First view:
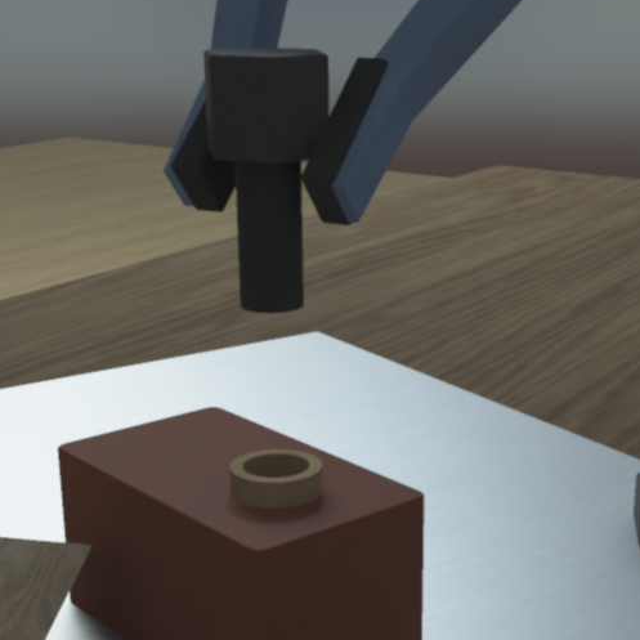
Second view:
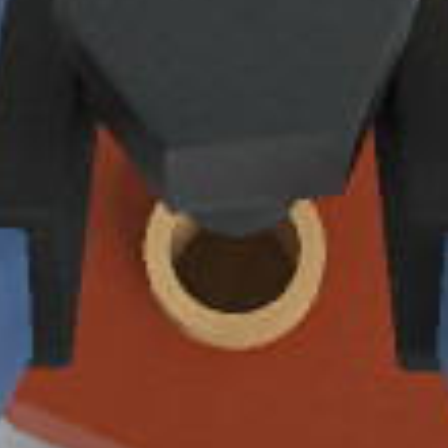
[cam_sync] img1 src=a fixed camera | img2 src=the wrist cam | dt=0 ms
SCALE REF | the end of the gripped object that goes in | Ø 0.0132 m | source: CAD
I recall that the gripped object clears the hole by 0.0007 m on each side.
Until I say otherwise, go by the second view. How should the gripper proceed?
It's lined up and straight, so slide it straight in.
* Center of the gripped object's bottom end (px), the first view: x=272, y=305
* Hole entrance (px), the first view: x=276, y=465
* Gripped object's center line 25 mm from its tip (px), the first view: x=268, y=184
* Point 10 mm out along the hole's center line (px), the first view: x=275, y=421
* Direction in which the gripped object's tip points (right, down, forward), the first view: [-0.01, 0.94, 0.34]
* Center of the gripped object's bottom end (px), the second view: x=236, y=166
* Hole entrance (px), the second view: x=235, y=248
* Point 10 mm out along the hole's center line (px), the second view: x=235, y=228
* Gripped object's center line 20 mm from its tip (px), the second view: x=237, y=105
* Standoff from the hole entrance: 36 mm
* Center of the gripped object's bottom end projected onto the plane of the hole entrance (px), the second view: x=234, y=248
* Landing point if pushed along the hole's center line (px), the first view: x=276, y=465

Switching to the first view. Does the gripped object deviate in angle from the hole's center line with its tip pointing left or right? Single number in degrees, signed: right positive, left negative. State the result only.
0.1

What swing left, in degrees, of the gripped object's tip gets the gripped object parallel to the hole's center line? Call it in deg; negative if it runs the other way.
0.1
